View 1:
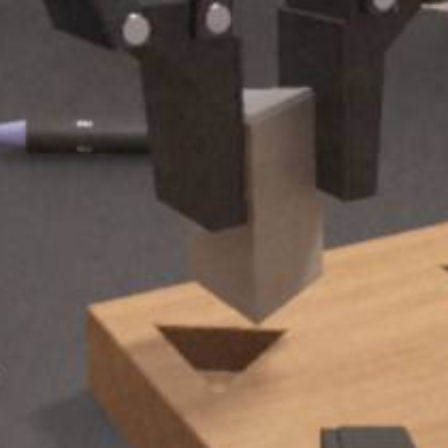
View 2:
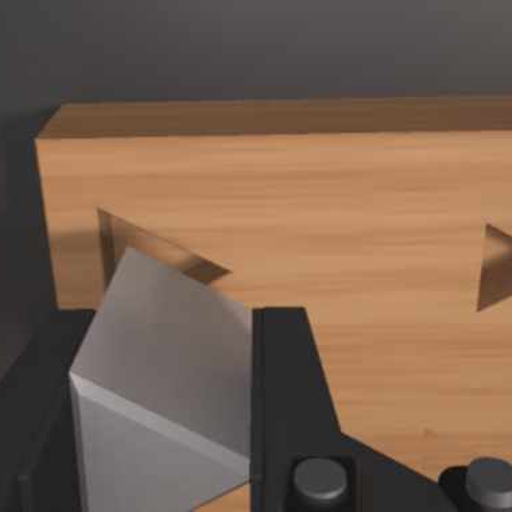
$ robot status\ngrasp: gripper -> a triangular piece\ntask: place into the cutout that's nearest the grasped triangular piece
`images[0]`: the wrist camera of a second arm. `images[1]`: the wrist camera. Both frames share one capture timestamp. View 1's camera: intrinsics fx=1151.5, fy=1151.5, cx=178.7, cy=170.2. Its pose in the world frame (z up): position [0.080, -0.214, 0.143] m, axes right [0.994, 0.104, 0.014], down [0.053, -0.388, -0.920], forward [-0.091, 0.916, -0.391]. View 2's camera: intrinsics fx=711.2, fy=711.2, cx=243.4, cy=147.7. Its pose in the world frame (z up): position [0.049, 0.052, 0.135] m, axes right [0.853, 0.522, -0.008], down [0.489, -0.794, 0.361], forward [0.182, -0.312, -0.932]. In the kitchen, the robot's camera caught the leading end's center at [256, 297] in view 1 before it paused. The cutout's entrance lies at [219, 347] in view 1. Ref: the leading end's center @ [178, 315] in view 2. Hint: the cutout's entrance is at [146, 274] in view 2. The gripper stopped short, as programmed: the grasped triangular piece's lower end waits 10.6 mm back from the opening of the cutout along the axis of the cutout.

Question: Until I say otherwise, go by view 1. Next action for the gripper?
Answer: Tilt the triangular piece's tail end 3.9° to the right and 5.6° nearer to the camera, pivoting on its leading end. Shift the triangular piece 6.9 mm to the left and 1.9 mm nearer to the camera. Then push it straight in.

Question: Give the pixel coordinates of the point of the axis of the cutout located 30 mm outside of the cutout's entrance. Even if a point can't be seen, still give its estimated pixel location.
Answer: [223, 210]

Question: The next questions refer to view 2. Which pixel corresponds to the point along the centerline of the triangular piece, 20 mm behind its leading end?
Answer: [163, 380]

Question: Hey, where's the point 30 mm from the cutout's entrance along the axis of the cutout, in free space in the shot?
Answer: [118, 382]

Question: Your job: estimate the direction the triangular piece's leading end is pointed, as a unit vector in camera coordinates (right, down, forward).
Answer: [0.02, -0.25, 0.97]

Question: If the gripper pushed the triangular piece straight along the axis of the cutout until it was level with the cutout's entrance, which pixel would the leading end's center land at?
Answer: [183, 282]

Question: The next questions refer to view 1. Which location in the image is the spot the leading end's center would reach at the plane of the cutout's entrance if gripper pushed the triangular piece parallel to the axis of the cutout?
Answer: [254, 344]
